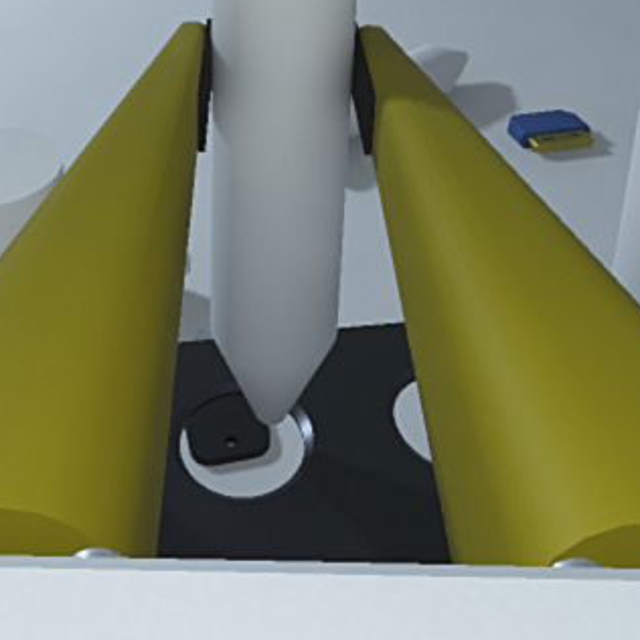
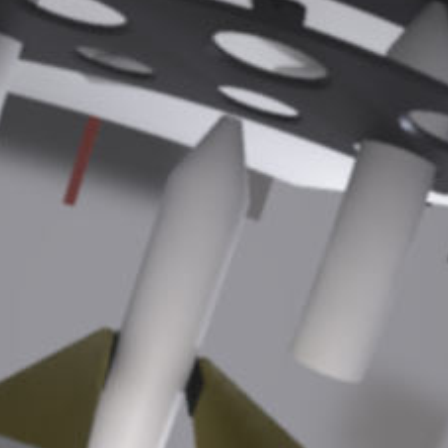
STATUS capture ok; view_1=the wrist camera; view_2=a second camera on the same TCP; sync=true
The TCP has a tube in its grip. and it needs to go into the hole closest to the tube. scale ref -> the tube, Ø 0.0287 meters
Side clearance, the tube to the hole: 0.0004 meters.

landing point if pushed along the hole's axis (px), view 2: [238, 99]
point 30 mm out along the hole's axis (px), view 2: [230, 187]
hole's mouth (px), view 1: [242, 436]
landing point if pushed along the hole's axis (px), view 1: [270, 436]
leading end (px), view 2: [232, 118]
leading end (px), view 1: [270, 412]
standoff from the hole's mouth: 7.1 mm

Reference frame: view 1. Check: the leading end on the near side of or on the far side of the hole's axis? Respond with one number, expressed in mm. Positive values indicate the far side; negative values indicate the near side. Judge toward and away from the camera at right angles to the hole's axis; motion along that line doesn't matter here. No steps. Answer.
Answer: 0.4
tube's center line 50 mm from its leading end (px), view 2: [187, 256]
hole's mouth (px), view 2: [256, 105]
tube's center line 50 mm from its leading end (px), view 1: [276, 230]
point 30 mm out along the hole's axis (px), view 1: [244, 332]

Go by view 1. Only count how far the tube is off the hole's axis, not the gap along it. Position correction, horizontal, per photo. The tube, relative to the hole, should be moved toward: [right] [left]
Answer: Left
